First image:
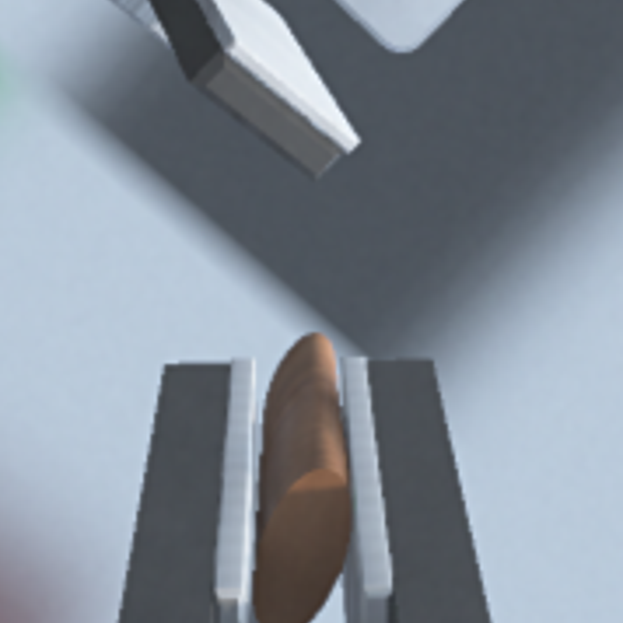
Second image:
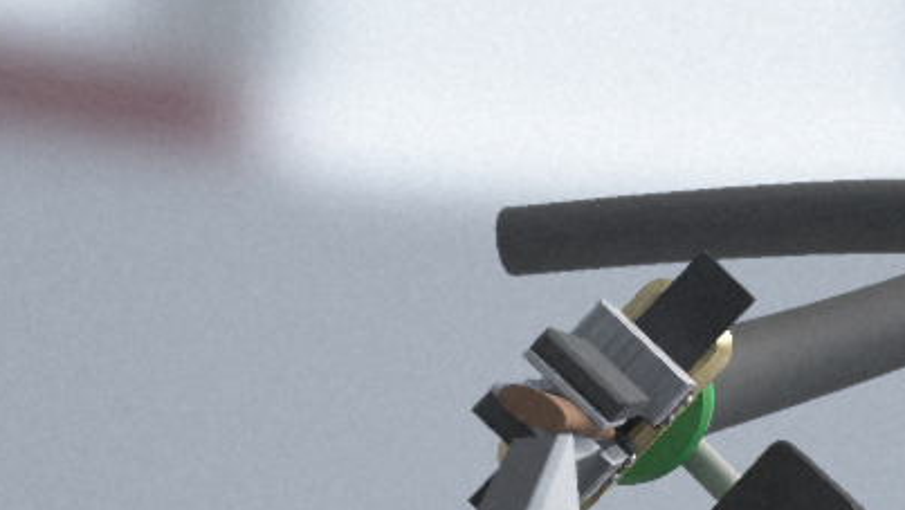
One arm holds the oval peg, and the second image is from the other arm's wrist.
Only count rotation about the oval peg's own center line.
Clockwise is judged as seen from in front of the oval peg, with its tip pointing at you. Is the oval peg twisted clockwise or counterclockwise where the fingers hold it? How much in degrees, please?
18 degrees counterclockwise
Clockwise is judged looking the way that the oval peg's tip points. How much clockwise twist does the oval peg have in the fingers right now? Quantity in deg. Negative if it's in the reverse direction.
18
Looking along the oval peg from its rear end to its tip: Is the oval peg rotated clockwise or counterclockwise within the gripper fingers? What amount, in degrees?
18 degrees clockwise
